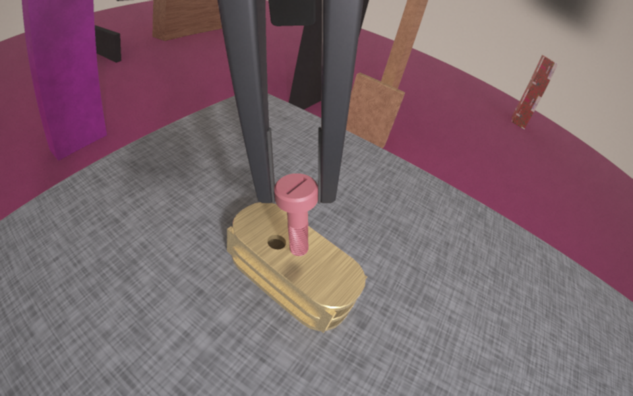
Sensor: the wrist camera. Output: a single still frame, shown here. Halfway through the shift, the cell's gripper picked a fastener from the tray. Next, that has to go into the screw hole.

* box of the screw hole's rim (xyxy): [267, 234, 286, 249]
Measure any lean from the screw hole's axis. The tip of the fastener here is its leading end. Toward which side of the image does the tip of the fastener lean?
Right
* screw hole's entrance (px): (276, 242)
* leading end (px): (299, 249)
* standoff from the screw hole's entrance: 9 mm
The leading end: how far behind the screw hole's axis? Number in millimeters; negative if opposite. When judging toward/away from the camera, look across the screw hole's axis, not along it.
-8
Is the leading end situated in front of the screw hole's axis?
yes
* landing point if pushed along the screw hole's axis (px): (296, 258)
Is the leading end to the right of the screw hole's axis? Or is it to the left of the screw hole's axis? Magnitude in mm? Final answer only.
13 mm right
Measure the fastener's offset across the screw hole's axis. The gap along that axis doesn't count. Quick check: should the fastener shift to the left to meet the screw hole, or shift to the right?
It should shift to the left.
